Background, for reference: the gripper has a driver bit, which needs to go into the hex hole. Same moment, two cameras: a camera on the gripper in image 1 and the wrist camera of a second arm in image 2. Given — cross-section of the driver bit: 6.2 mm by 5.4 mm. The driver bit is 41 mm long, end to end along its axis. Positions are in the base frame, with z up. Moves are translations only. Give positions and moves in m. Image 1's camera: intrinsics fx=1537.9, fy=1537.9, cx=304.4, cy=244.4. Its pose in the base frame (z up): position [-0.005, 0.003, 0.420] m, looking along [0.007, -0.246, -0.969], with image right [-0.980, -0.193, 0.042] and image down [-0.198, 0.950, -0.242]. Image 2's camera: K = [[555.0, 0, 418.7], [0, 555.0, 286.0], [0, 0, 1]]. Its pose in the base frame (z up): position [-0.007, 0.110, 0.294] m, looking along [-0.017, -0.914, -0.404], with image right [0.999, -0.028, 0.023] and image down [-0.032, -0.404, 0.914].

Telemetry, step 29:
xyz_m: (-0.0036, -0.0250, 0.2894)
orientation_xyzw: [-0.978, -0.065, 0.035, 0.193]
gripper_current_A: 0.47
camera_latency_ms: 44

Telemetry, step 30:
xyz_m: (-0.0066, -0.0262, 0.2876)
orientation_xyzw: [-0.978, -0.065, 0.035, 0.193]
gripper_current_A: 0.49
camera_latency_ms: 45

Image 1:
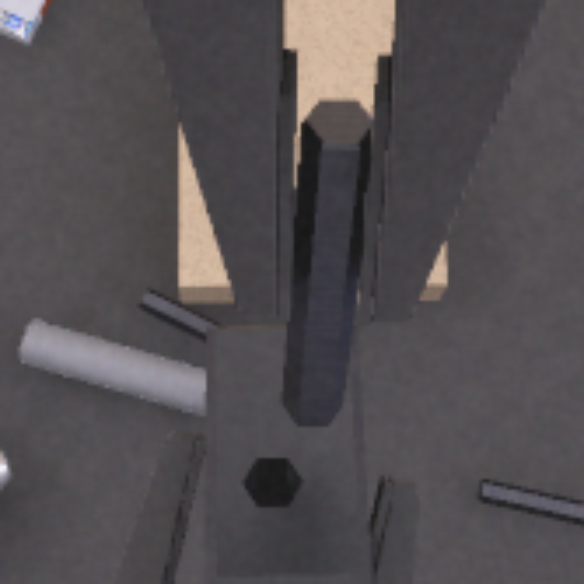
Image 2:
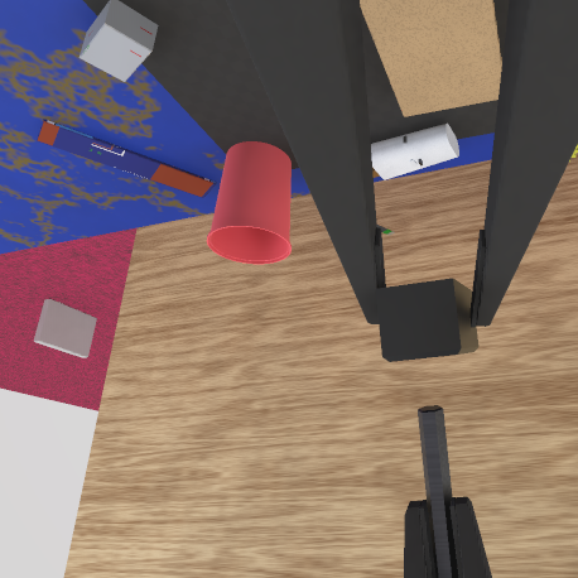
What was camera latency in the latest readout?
45 ms
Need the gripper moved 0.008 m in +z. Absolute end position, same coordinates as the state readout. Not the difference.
(-0.0066, -0.0262, 0.2956)
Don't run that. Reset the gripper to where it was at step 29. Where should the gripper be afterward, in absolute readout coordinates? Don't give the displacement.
(-0.0036, -0.0250, 0.2894)
